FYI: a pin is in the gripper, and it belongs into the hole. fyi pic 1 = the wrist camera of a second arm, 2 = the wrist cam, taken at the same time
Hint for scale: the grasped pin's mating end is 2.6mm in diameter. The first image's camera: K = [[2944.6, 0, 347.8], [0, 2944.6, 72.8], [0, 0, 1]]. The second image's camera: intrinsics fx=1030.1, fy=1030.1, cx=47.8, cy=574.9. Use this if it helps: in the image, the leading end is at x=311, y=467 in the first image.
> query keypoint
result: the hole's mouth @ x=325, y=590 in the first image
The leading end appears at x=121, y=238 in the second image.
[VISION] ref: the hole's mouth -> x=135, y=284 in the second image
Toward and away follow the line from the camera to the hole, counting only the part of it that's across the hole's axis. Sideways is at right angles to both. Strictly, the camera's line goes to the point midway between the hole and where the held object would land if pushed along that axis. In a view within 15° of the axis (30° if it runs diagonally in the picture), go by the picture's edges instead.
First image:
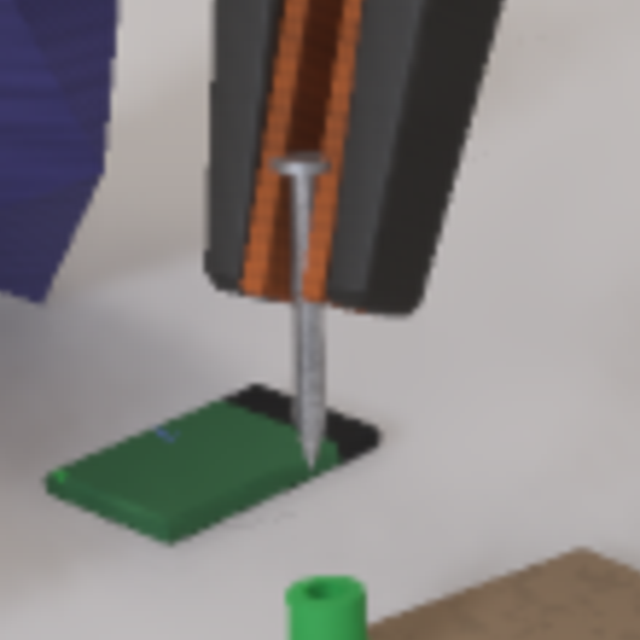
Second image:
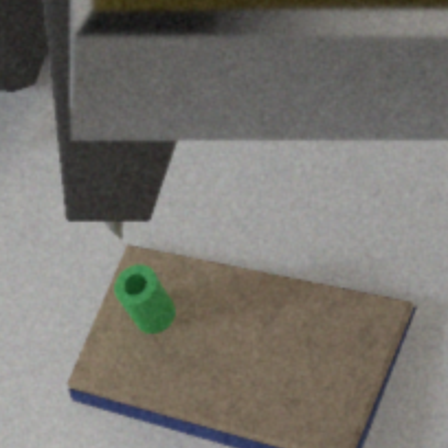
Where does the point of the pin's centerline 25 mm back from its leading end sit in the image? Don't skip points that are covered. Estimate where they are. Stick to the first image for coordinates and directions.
x=305, y=175

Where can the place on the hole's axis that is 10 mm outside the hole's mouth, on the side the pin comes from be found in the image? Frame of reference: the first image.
x=318, y=479

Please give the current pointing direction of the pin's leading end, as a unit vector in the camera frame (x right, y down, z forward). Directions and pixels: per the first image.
[0.02, 0.99, 0.12]

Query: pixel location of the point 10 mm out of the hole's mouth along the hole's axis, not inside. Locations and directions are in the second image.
x=112, y=250

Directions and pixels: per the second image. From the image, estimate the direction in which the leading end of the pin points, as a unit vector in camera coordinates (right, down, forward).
[0.29, 0.26, 0.92]

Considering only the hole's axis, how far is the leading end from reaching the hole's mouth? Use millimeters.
10.4 mm

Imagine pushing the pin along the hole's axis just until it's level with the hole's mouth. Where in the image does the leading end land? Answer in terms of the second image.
x=144, y=274

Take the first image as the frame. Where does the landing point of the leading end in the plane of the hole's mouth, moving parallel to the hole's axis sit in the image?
x=319, y=581

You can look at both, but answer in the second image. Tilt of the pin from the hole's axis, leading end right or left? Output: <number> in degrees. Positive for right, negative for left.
-6

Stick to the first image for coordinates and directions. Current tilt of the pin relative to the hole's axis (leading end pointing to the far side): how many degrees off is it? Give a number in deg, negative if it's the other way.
-6

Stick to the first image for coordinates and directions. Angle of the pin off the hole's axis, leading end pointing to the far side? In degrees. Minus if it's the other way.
-6
